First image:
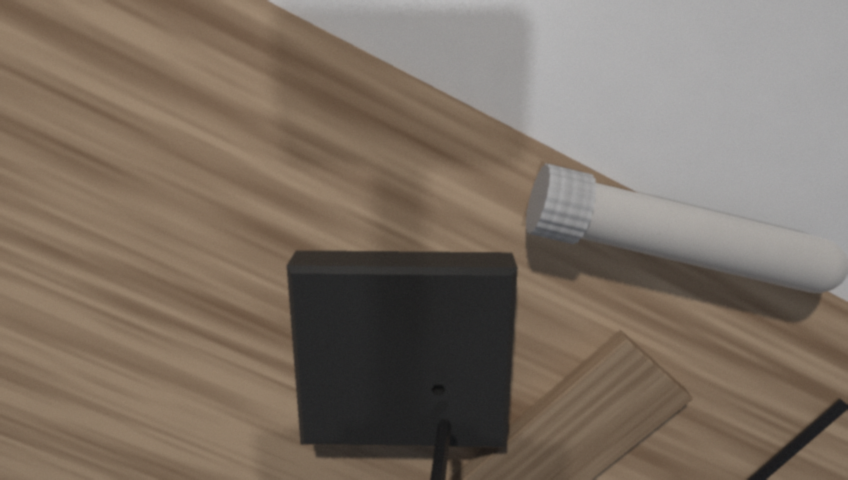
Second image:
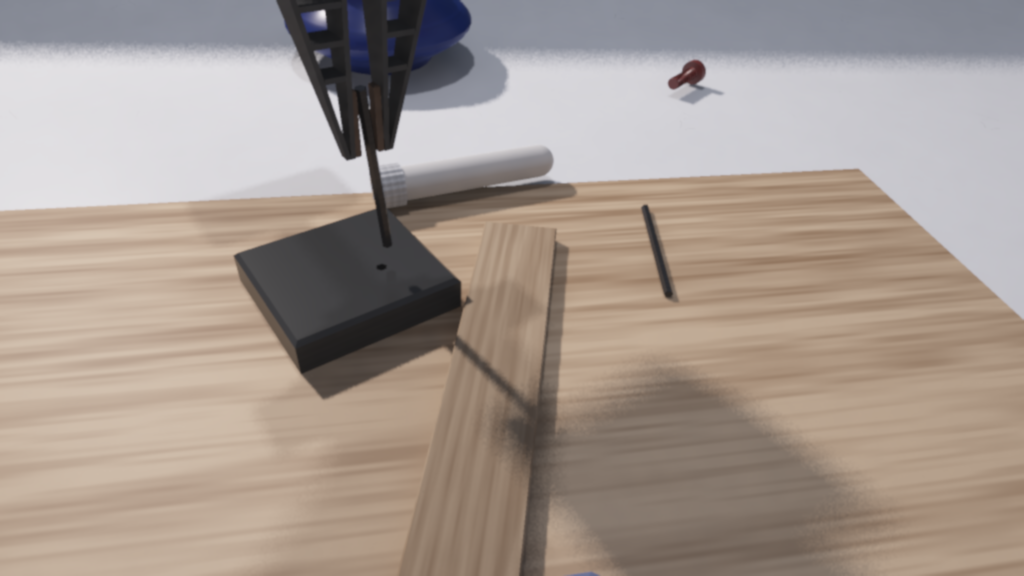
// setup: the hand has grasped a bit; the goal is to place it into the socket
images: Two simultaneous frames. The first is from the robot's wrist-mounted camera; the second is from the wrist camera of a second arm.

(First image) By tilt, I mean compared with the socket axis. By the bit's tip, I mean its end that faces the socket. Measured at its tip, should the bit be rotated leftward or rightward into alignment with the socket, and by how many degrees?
Leftward, 6°
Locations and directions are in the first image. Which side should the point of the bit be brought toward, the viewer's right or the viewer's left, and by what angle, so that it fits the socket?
The viewer's left, 6°
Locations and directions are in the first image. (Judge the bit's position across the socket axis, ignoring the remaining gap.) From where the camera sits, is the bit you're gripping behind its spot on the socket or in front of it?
Behind
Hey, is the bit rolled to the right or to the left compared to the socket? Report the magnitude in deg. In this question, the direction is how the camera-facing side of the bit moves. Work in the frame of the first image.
Left, 1 degree
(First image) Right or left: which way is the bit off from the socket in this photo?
It's off to the right.
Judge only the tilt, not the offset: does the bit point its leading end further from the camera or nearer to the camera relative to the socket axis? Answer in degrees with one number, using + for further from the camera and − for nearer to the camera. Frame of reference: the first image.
-4
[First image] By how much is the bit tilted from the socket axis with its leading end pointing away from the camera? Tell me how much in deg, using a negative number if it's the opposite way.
-4
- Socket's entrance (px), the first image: [438, 389]
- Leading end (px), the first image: [444, 423]
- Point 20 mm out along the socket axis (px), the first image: [438, 431]
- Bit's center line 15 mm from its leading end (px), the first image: [440, 461]
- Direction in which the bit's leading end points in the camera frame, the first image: [0.12, -0.40, 0.91]
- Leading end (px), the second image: [387, 244]
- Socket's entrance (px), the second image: [381, 267]
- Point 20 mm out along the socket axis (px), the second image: [377, 224]
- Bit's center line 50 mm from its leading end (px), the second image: [367, 131]
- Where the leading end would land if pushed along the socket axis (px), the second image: [389, 270]
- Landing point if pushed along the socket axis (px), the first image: [444, 399]
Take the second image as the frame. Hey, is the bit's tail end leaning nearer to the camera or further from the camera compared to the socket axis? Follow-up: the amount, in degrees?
Nearer, 6 degrees
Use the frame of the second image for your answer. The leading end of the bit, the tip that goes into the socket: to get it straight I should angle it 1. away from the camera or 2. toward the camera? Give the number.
2
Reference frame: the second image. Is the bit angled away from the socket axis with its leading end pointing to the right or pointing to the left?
Right
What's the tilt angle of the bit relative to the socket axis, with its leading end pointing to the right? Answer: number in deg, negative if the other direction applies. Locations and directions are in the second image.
4
